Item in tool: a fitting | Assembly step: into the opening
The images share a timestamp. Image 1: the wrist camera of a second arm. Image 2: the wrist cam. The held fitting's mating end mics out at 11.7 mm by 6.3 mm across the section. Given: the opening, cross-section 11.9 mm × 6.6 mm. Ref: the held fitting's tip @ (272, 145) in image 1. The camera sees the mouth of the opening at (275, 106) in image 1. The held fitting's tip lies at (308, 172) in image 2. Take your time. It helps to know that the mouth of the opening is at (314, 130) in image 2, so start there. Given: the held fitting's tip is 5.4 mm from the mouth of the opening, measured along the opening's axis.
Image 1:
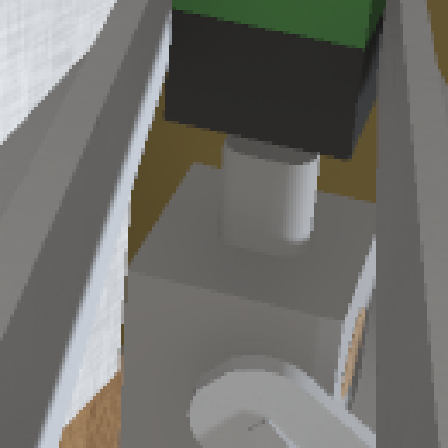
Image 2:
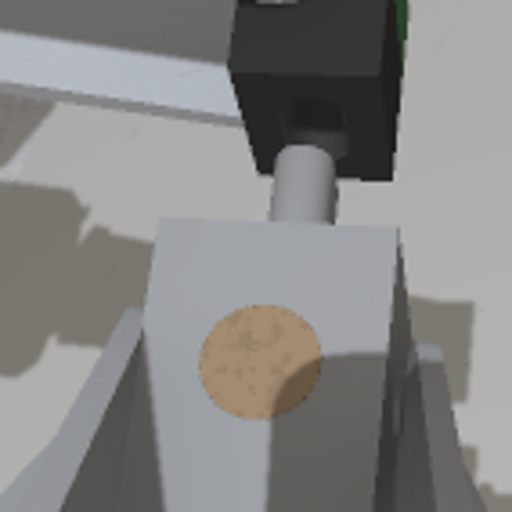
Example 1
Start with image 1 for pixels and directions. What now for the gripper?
It's lined up and straight, so guide it straight in.
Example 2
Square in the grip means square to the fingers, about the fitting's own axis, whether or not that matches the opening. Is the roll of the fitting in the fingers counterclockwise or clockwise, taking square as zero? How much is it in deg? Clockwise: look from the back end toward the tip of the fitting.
counterclockwise, 10°
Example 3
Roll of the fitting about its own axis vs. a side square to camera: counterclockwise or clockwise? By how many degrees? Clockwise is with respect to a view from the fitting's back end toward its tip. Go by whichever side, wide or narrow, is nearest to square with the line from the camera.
counterclockwise, 13°
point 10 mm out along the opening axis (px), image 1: (268, 177)
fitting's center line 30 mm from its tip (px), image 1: (252, 340)
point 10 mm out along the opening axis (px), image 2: (304, 210)
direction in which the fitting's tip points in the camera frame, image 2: [0.09, -0.94, 0.33]
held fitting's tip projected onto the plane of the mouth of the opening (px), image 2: (313, 129)
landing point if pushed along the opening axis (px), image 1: (276, 107)
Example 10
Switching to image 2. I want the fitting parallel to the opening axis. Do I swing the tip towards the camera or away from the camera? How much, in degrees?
0°
